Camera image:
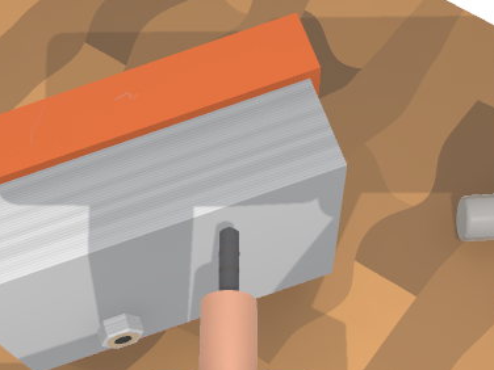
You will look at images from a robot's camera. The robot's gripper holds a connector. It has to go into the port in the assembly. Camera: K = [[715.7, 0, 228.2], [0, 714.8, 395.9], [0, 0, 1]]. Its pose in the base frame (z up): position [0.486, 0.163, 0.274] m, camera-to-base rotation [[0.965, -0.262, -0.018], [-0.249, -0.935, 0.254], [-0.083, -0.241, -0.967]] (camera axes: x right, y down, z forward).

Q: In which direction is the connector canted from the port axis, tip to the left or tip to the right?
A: right
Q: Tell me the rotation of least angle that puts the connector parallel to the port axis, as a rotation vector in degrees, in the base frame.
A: [5, 0, 18]
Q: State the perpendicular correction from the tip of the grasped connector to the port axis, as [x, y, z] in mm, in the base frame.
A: [-27.9, -1.9, -37.7]
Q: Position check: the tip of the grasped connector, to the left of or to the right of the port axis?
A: right
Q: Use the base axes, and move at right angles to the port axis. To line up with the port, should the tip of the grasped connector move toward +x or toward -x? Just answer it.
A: -x
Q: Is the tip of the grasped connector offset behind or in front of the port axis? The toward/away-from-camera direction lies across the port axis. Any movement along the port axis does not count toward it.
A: in front
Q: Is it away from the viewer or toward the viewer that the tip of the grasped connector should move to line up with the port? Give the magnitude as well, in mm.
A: away, 39 mm
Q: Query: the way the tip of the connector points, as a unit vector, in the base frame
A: [0.25, 0.96, -0.09]
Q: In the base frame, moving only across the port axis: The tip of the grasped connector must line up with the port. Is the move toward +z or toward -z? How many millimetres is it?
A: -z, 38 mm
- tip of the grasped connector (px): [229, 231]
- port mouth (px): [123, 339]
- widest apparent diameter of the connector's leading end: 14 px
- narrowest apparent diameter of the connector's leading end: 8 px
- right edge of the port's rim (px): [131, 337]
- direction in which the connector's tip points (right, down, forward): [0.01, -0.94, 0.33]
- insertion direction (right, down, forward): [-0.31, -0.91, 0.25]
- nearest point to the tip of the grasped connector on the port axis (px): [125, 348]
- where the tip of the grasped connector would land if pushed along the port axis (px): [225, 220]
